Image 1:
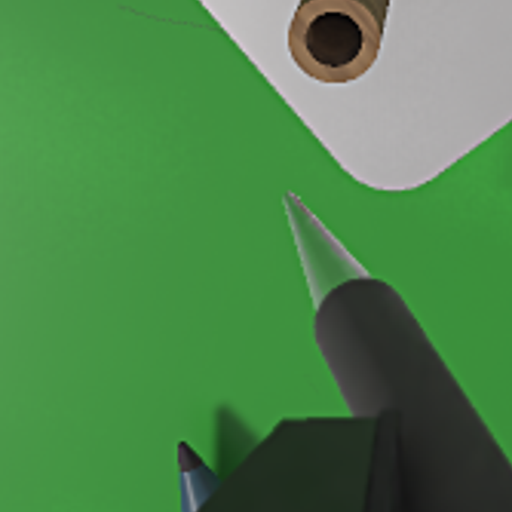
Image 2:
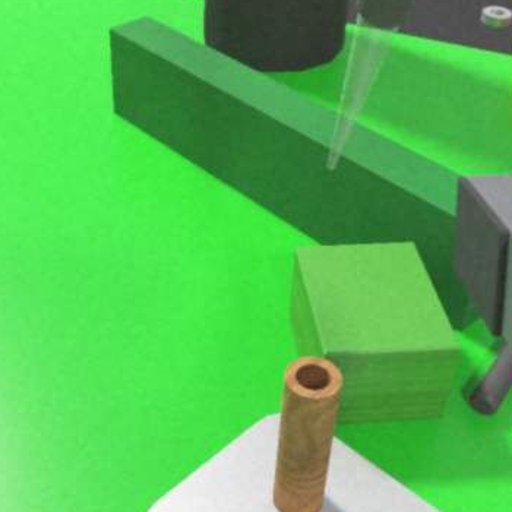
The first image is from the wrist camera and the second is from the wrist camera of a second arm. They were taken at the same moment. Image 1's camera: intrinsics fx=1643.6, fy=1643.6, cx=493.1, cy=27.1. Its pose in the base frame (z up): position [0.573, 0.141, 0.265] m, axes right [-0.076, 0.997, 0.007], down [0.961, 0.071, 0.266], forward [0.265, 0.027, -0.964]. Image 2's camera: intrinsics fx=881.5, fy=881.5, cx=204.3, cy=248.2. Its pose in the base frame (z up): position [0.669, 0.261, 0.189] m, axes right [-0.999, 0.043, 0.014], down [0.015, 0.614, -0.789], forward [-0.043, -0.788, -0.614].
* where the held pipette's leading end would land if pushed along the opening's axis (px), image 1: (334, 51)
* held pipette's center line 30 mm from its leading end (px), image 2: (372, 40)
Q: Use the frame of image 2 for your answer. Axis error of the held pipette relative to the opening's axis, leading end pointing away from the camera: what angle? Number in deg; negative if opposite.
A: 14.7
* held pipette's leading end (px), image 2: (330, 167)
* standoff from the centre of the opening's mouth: 55.2 mm
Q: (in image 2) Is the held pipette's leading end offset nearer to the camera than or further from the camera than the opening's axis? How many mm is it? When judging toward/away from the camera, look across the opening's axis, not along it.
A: nearer, 0.5 mm
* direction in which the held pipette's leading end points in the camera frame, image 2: [-0.10, 0.59, 0.80]
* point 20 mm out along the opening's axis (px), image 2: (321, 309)
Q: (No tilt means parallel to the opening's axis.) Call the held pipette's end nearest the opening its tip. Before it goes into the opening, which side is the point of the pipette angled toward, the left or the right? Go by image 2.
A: It's angled toward the left.
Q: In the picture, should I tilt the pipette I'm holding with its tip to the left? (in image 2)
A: No
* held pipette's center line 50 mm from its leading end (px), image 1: (398, 389)
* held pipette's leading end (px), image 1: (289, 197)
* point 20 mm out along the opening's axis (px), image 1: (320, 82)
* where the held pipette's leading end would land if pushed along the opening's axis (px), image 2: (305, 377)
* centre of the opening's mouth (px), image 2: (313, 377)
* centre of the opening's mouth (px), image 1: (334, 39)
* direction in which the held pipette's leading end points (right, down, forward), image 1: [-0.29, -0.20, 0.94]
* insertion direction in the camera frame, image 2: [-0.01, 0.79, 0.61]
